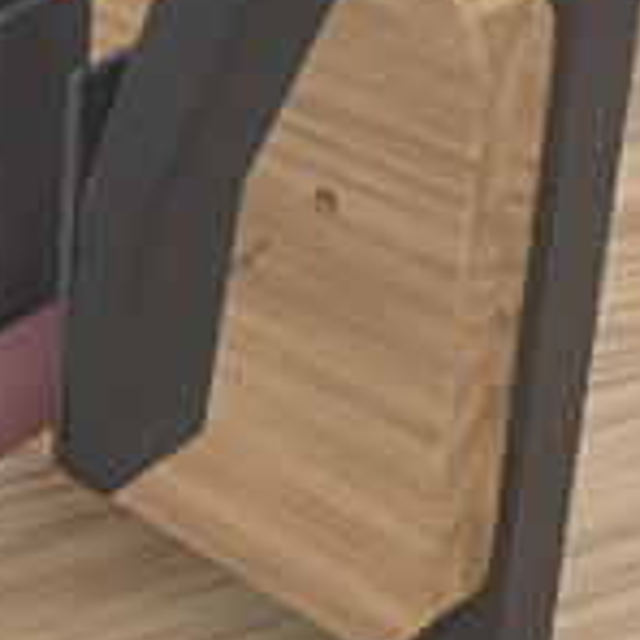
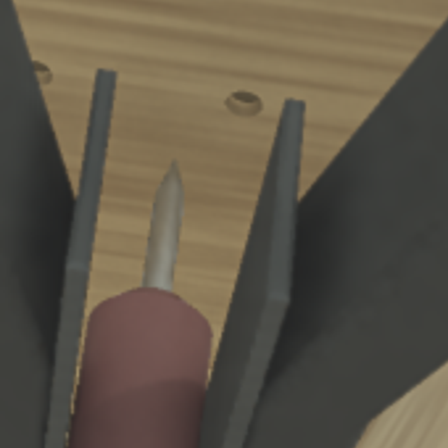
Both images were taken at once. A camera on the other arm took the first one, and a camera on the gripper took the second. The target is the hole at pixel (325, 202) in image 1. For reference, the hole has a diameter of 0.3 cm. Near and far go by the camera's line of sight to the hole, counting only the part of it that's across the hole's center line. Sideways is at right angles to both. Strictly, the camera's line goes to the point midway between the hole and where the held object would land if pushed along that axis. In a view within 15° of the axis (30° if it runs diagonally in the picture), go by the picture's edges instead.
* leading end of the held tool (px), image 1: (268, 238)
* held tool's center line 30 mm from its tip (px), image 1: (59, 360)
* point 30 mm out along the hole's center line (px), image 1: (111, 314)
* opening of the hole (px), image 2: (244, 104)
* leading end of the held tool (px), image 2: (175, 160)
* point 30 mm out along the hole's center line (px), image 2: (192, 417)
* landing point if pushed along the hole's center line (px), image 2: (179, 138)
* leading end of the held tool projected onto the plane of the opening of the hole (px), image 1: (284, 229)
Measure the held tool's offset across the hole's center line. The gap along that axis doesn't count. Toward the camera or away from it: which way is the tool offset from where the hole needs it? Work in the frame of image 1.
Away
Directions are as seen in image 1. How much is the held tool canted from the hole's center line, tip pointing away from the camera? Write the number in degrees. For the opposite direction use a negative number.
0
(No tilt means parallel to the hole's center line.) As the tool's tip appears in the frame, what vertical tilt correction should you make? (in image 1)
Tip tilted down
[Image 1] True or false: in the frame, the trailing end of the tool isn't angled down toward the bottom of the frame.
False
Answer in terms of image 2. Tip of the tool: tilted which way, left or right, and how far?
2° to the left
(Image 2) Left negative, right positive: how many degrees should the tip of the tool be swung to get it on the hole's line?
2°
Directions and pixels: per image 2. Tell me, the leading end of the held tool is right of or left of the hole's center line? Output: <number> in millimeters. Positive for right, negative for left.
-5
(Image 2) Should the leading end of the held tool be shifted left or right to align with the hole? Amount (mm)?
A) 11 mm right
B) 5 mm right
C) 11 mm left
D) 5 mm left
B
